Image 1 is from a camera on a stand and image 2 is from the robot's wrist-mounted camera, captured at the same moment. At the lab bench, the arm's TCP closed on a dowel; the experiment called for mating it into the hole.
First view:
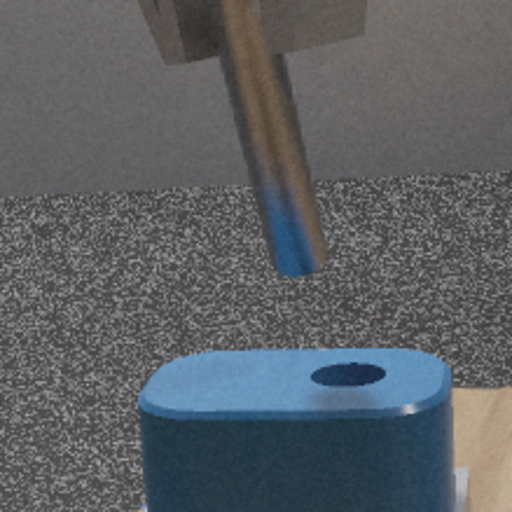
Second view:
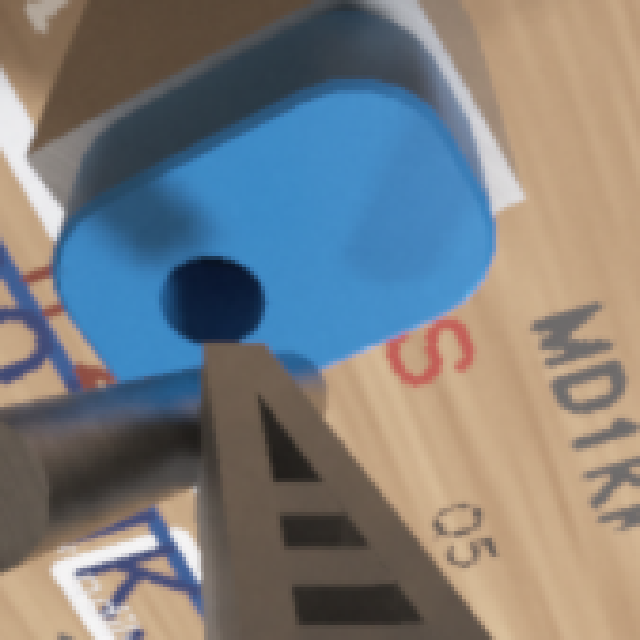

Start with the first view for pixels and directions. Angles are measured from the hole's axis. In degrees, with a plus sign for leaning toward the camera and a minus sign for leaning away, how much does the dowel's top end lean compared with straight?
+32°
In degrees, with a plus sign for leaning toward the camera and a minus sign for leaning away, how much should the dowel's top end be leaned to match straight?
-32°
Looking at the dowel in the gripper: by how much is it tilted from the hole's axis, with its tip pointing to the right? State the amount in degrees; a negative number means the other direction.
6
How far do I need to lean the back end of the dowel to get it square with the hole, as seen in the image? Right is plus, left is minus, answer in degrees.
6°
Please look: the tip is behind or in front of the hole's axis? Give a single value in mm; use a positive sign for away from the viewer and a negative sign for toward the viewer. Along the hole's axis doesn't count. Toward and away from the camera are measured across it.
4.8
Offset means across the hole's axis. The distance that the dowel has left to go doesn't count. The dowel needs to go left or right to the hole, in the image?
Right
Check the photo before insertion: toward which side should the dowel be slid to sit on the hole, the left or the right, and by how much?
The right, 6.5 mm
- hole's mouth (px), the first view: (348, 374)
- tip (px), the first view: (298, 254)
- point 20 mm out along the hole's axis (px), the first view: (341, 247)
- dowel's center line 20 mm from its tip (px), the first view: (276, 160)
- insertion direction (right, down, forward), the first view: [0.06, 0.95, 0.30]
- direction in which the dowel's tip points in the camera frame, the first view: [0.17, 0.64, 0.75]
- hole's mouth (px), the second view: (212, 301)
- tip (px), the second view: (283, 396)
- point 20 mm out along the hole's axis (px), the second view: (200, 407)
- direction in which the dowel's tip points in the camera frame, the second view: [0.37, -0.14, 0.92]
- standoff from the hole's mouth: 18.1 mm
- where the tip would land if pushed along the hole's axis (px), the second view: (287, 301)
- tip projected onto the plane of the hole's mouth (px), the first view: (305, 367)
